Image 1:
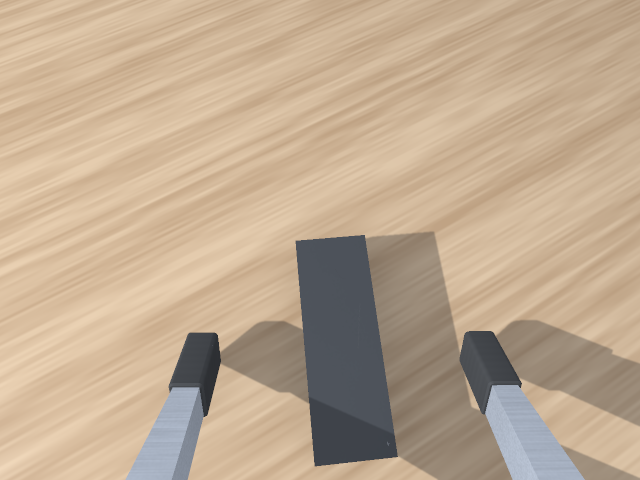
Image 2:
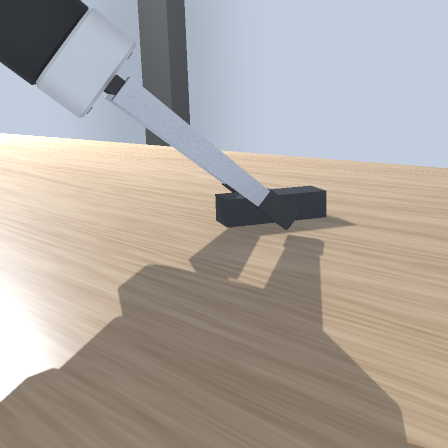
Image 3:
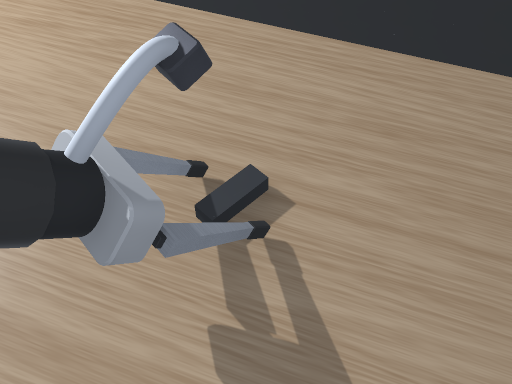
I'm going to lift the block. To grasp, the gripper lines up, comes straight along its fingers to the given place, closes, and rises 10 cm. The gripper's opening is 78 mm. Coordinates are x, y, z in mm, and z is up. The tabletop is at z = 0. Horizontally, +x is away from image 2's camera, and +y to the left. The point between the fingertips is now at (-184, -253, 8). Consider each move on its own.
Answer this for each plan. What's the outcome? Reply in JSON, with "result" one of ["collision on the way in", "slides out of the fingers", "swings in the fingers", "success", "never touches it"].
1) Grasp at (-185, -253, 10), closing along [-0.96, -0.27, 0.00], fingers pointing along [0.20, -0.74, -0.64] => {"result": "success"}
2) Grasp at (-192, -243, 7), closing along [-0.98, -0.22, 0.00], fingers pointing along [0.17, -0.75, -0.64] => {"result": "success"}
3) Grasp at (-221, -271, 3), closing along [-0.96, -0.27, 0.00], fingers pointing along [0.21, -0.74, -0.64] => {"result": "collision on the way in"}
